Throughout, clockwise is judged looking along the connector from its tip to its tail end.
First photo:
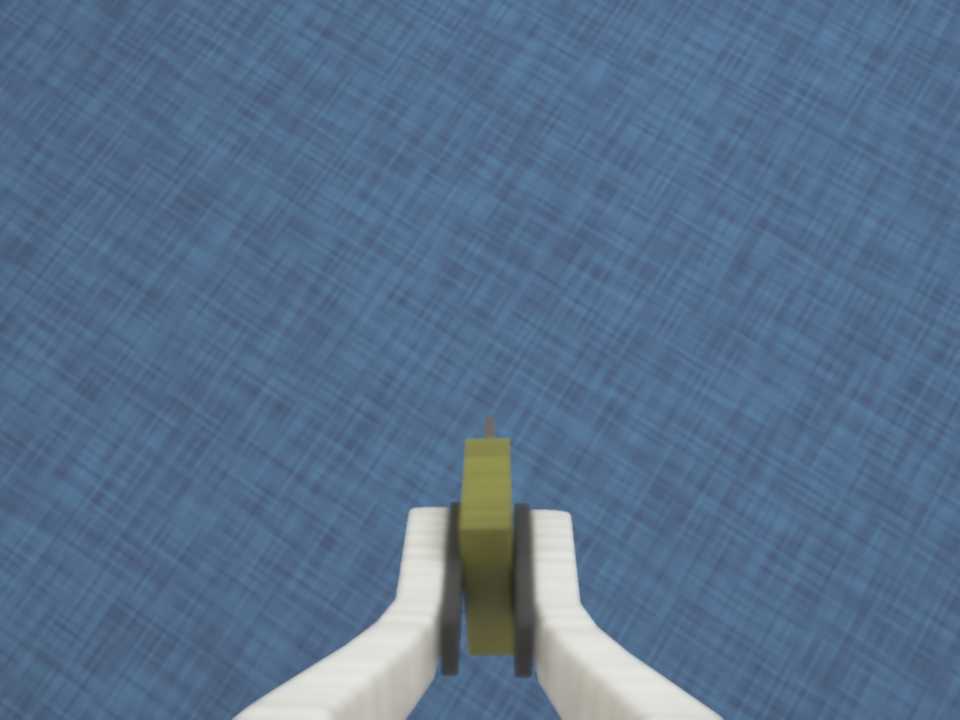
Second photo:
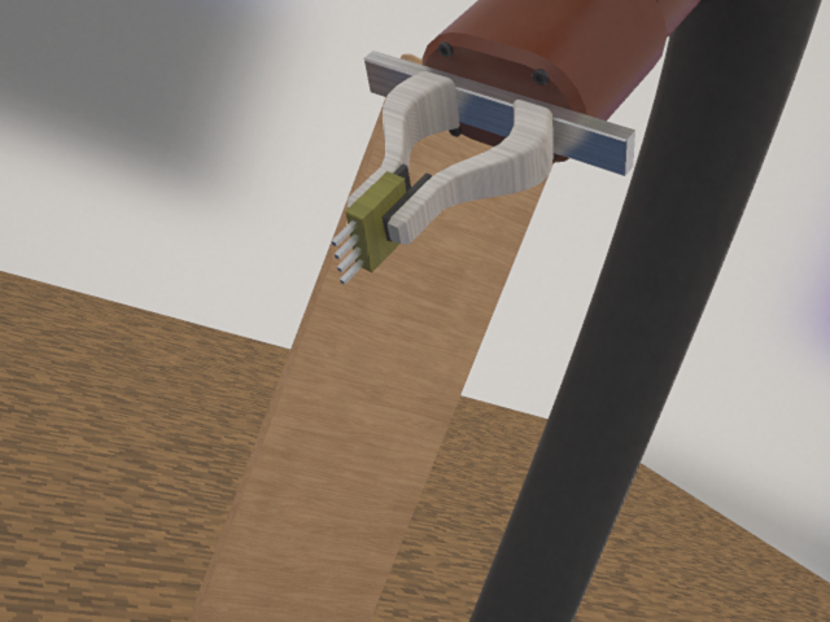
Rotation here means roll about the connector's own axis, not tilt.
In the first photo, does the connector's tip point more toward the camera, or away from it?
away
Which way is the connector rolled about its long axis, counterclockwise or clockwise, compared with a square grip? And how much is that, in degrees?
clockwise, 3°
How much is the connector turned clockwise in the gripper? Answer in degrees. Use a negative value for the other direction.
3
